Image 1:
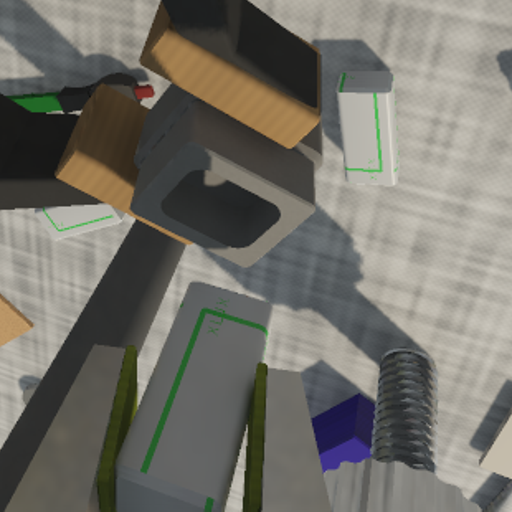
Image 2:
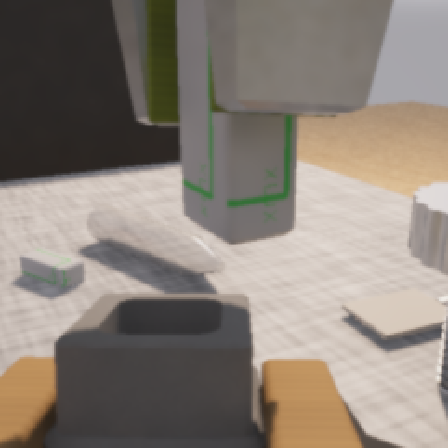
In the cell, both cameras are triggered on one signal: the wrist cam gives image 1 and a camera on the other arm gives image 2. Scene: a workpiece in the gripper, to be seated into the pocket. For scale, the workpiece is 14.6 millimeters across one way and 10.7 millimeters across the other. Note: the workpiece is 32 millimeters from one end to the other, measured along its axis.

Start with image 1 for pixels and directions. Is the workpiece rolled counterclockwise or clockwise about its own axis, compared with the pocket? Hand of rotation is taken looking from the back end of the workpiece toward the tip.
counterclockwise

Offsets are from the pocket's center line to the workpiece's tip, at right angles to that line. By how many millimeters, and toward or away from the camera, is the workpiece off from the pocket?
12 mm away from the camera.

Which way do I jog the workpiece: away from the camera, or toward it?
toward

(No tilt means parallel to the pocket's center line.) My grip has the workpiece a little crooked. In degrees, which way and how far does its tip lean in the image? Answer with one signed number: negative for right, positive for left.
-11°

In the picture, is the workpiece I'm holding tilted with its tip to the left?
No

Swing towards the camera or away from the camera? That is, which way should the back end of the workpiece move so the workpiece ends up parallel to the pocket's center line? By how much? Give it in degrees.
6° away

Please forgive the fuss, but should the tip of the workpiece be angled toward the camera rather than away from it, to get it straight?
Yes
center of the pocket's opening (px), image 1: (220, 210)
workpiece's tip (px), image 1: (230, 309)
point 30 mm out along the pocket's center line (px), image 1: (197, 388)
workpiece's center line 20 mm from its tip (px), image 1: (192, 421)
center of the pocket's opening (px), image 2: (165, 314)
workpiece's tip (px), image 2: (236, 226)
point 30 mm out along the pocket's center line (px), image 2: (162, 68)
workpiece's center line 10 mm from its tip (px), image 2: (236, 155)
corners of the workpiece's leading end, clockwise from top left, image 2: (188, 219), (241, 210), (288, 234), (230, 246)
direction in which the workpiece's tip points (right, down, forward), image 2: [0.01, 0.94, 0.34]
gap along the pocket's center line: 10 mm
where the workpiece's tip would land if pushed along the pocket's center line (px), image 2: (236, 298)
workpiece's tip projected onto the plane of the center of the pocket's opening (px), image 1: (235, 257)
